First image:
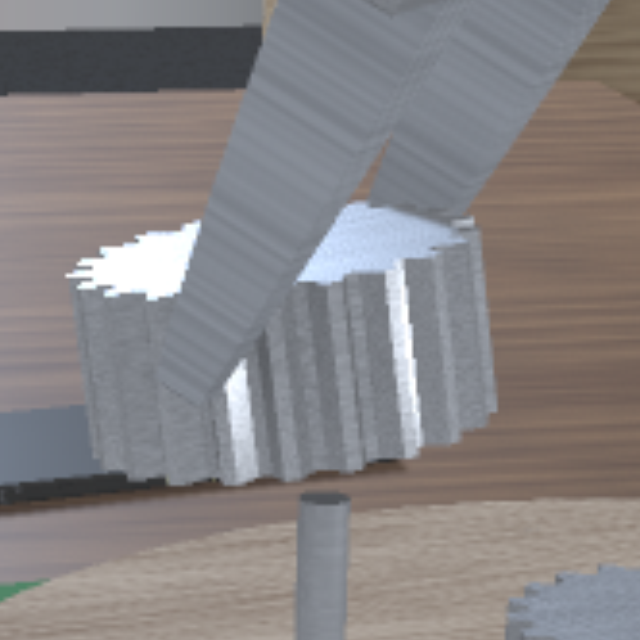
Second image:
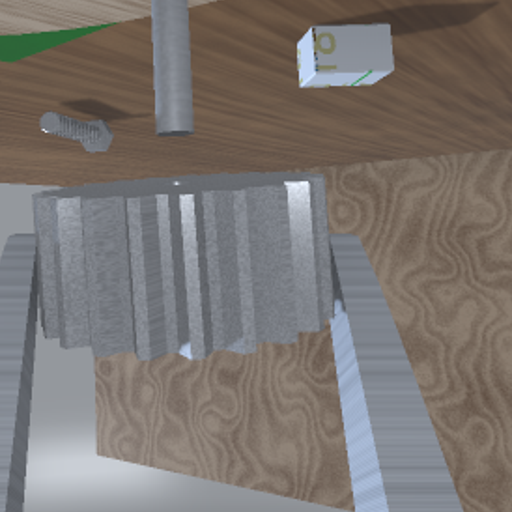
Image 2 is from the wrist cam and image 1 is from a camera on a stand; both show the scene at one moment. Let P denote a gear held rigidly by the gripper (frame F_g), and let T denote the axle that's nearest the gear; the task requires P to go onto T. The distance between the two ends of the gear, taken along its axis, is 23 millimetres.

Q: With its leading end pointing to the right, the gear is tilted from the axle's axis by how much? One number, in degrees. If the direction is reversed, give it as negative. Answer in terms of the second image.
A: -1.6

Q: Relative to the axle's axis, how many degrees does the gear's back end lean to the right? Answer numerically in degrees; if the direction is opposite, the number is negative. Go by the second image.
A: 1.6

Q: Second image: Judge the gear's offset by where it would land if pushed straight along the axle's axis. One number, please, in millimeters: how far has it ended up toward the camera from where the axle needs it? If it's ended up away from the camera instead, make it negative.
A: -4 mm

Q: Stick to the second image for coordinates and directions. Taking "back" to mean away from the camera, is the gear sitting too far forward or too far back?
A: too far back

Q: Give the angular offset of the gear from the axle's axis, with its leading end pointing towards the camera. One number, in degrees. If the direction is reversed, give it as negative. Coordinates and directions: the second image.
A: 8.2

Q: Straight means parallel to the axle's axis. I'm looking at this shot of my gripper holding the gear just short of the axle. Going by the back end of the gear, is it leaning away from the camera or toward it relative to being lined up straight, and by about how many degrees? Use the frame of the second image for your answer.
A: Away from the camera, 8.2°
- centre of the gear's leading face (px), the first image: [294, 429]
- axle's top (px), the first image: [324, 497]
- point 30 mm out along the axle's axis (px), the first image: [332, 257]
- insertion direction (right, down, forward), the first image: [-0.02, 0.93, 0.38]
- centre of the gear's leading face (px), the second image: [176, 183]
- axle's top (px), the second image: [175, 133]
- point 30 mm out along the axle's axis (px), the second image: [183, 314]
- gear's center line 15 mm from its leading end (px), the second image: [182, 269]
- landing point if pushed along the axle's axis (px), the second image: [174, 137]
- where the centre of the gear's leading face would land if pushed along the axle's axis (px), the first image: [292, 493]
